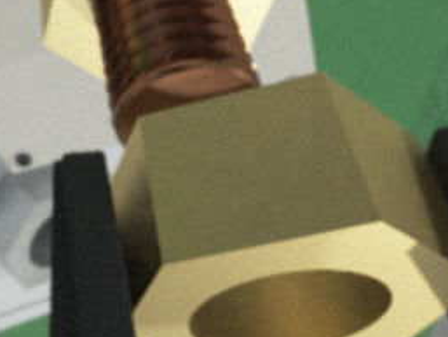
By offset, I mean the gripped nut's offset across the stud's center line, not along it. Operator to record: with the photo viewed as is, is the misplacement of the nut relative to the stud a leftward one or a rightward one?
Rightward
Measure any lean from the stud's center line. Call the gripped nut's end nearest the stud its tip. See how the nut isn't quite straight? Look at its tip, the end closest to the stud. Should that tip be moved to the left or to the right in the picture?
Left
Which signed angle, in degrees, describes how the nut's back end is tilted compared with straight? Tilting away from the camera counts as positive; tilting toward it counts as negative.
+4°
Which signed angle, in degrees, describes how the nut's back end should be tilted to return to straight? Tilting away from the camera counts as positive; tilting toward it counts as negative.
-4°
